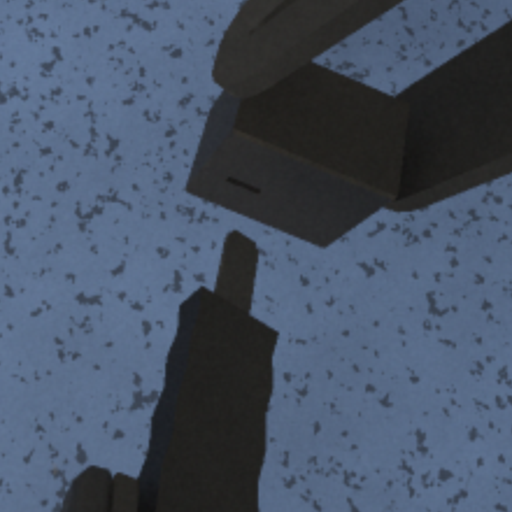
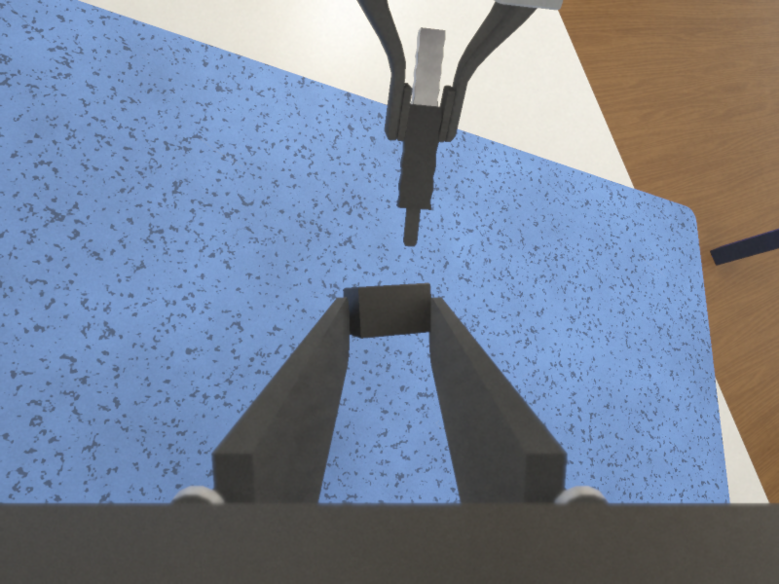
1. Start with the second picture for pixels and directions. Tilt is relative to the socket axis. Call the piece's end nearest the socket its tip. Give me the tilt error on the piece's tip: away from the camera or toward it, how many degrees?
Away from the camera, 19°
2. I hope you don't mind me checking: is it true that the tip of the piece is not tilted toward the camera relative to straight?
Yes
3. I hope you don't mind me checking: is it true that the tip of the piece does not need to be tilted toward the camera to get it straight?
No
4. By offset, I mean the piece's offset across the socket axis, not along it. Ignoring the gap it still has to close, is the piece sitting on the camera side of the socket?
Yes
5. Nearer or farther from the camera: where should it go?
farther
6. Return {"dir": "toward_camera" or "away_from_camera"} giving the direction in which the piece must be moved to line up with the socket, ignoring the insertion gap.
{"dir": "away_from_camera"}
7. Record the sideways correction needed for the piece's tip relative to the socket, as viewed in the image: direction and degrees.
Right, 9°
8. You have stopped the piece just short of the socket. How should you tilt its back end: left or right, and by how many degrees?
Left, 9°
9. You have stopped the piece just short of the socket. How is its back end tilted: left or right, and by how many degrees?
Right, 9°
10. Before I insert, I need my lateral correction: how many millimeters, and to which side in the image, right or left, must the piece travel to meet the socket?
4 mm, left
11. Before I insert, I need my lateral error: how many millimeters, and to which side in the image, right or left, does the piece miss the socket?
4 mm, right
